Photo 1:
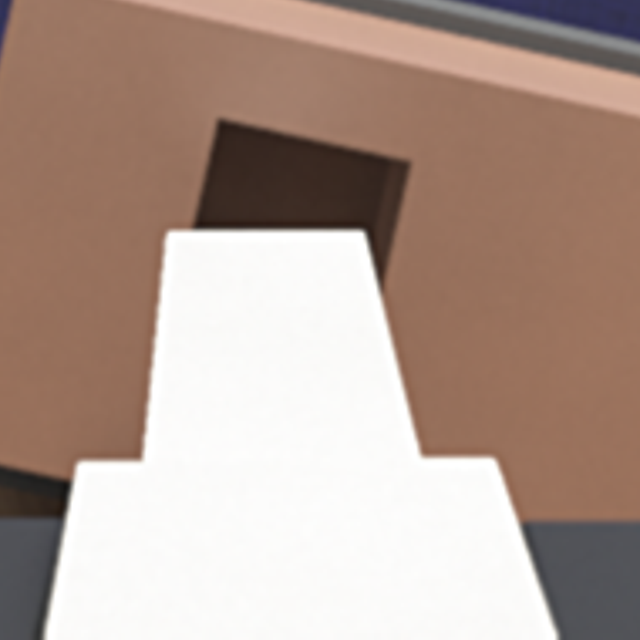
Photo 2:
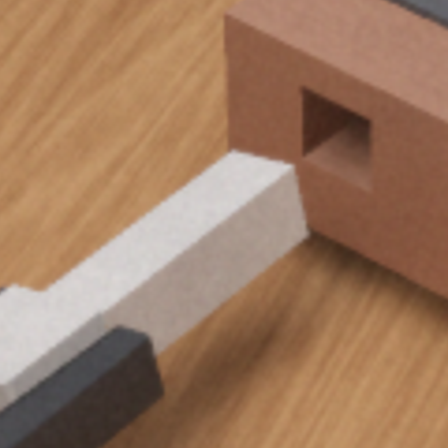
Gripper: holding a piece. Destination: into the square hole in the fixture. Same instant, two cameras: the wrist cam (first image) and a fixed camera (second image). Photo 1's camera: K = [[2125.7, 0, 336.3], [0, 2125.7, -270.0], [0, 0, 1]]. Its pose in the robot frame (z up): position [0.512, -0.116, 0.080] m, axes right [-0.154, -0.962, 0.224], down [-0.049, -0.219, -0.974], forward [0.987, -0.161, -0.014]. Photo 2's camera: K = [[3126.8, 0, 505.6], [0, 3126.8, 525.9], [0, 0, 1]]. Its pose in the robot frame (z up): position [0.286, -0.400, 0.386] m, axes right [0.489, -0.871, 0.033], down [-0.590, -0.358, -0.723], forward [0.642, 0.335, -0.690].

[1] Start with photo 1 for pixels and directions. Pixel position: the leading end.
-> [264, 329]
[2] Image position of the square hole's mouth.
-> [292, 236]
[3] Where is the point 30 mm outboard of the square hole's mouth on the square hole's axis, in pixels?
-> [290, 345]
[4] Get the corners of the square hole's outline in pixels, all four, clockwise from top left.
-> [217, 117], [412, 161], [367, 354], [173, 311]
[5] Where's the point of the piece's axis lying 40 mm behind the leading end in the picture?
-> [277, 540]
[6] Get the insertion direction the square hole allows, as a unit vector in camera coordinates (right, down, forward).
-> [-0.02, -0.02, 1.00]
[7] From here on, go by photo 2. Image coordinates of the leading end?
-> [270, 193]
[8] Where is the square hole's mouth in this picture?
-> [336, 139]
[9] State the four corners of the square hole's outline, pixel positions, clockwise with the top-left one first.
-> [301, 85], [371, 120], [371, 193], [302, 158]
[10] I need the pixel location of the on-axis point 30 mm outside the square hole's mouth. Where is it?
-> [230, 215]
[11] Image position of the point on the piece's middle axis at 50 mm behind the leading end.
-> [91, 330]
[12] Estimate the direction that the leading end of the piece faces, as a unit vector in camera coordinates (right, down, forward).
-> [0.58, -0.55, 0.61]
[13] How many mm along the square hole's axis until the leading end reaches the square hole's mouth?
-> 17.3 mm
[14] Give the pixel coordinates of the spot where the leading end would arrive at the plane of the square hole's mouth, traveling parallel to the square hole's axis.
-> [330, 149]
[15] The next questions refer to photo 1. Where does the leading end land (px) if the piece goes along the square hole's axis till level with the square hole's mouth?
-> [268, 267]
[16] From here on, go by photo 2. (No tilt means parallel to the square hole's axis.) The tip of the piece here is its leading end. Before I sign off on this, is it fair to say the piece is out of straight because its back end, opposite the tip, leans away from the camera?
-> No
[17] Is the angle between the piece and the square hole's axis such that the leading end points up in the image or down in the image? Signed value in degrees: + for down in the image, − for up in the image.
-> -1.4
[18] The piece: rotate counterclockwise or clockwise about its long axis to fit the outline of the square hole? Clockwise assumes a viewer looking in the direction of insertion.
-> clockwise
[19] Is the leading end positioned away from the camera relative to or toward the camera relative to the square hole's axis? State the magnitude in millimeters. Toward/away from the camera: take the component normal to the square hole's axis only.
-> away, 3.2 mm
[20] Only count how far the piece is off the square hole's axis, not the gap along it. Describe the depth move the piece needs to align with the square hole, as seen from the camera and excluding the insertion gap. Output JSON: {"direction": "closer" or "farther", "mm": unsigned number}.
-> {"direction": "closer", "mm": 3.2}
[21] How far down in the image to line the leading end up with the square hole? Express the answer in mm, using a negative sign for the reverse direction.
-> -0.9
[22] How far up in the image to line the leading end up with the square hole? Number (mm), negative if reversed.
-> 0.9
